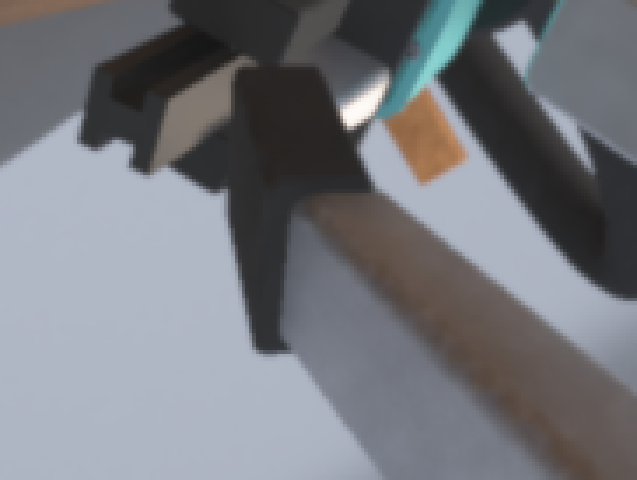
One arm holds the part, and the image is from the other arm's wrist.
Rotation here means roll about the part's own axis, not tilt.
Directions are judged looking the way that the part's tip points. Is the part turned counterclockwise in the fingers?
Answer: No
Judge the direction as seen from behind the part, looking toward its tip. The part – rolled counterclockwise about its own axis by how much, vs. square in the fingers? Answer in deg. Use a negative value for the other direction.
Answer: -7.5
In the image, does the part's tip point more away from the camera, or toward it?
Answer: Toward
